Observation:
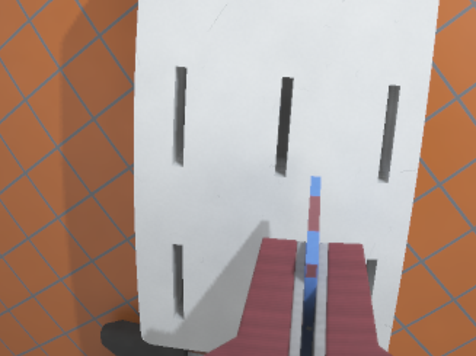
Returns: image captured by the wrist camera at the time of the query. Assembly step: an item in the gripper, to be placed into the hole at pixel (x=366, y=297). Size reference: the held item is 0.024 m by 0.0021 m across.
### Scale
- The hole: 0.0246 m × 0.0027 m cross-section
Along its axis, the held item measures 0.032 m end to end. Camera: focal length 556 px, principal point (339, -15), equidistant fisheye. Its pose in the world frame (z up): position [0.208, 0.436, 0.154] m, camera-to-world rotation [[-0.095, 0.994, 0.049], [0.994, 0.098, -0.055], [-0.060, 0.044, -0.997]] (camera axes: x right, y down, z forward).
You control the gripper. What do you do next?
Tilt the item's tail end 4 degrees right and 4 degrees towards the camera, pivoting on its leading end. Shift the item 0.99 cm right and 3.12 cm away from the camera. Then slide it straight in.
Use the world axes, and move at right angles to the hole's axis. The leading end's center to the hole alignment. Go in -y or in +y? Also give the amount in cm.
1.65 cm +y
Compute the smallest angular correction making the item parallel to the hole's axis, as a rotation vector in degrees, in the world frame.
[-3, -4, 1]
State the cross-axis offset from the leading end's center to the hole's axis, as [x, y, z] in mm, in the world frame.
[28.2, 16.5, -2.3]
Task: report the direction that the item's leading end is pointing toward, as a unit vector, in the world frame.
[-0.08, -0.08, -0.99]
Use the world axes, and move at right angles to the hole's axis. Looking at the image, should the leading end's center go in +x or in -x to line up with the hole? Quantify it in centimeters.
2.82 cm +x
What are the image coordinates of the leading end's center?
(312, 222)
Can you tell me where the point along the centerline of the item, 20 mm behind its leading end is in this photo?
(310, 276)
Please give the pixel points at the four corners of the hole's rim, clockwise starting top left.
(367, 259), (377, 259), (366, 332), (356, 332)
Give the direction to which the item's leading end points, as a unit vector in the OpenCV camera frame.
[-0.02, -0.13, 0.99]
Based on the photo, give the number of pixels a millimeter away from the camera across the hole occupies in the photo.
2.9
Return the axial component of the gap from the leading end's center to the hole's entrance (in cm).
1.13
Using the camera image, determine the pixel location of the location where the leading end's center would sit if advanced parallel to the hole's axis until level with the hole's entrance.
(311, 201)
